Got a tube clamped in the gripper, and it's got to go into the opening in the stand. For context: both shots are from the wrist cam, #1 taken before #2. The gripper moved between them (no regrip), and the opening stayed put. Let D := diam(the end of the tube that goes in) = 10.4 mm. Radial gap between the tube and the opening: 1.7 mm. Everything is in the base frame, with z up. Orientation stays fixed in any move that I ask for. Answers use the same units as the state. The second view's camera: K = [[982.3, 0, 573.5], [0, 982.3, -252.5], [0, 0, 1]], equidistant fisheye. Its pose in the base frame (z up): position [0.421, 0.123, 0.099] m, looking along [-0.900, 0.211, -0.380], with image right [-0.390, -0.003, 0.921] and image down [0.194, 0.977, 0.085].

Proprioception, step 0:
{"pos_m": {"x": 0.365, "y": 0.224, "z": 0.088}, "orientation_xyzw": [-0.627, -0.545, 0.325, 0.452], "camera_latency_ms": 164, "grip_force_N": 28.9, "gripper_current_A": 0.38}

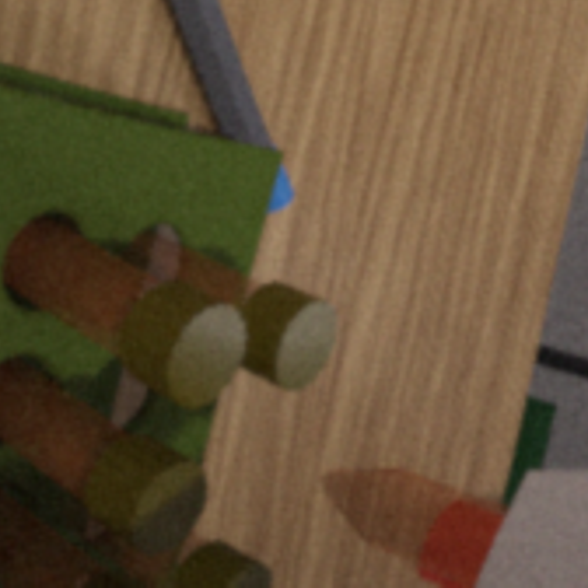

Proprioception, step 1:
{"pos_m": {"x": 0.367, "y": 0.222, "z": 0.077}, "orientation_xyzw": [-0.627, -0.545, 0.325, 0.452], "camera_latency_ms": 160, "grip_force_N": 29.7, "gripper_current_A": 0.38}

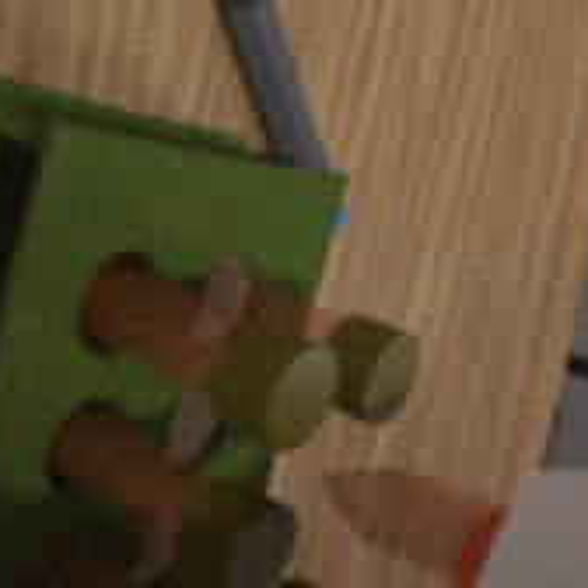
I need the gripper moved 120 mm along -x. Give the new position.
{"x": 0.247, "y": 0.222, "z": 0.077}
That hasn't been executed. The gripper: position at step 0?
{"x": 0.365, "y": 0.224, "z": 0.088}
